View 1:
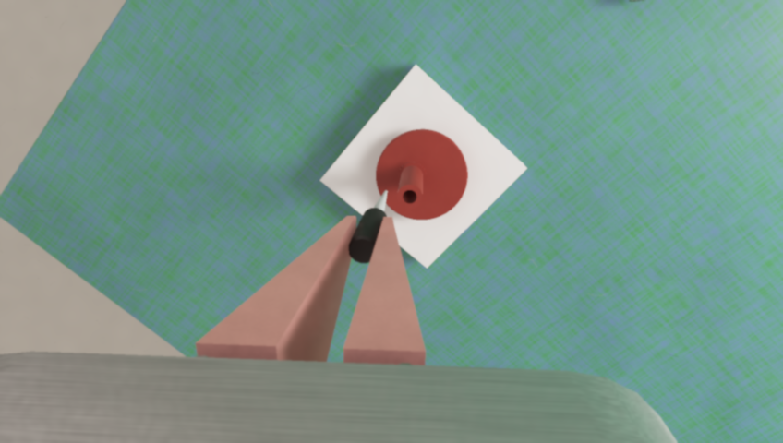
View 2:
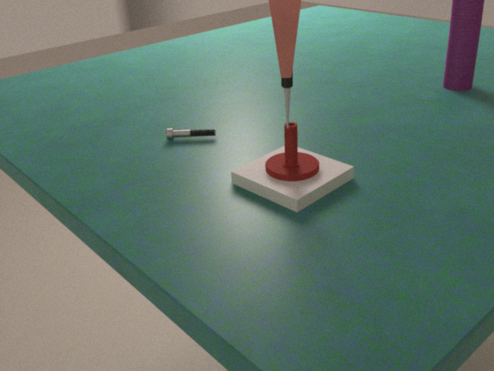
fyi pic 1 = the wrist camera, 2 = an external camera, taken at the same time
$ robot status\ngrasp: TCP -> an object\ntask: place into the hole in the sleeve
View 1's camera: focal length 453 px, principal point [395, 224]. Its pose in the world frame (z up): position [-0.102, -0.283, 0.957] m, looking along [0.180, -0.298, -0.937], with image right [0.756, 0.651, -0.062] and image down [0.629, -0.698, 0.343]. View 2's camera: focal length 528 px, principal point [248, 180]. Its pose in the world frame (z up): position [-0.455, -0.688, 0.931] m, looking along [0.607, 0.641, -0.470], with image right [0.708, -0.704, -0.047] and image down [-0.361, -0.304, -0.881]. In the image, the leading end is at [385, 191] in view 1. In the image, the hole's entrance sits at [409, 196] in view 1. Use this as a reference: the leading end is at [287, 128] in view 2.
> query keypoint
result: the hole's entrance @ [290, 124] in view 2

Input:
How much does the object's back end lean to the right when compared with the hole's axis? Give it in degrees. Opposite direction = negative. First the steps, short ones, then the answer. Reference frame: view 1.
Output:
Leading end at [385, 191]
50 mm back along its center line: [373, 222]
If it were straight, that would be at [376, 222]
The difference has a component of 3.1 px to the left
At about 2.25 px/mm, that's 3.1 / 2.25 = 1.4 mm
Its back end leans asin(1.4 / 50) = 2° that way, so its leading end points to the right
=> -2

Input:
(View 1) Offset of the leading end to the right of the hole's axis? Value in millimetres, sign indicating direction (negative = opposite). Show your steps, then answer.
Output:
Leading end at [385, 191], hole at [409, 196]
Gap along the axis ≈ 1.3 mm
Pushed straight in, it lands at [386, 191]
Its miss has a component of 24.3 px to the left
Scale that way ≈ 1.82 px/mm
Offset = 24.3 / 1.82 = 13.4 mm
=> -13.4
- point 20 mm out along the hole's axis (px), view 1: [408, 208]
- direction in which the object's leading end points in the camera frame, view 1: [0.09, -0.34, 0.94]
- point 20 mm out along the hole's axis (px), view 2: [290, 106]
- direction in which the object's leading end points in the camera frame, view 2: [0.05, 0.87, 0.49]
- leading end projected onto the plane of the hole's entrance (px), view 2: [287, 129]
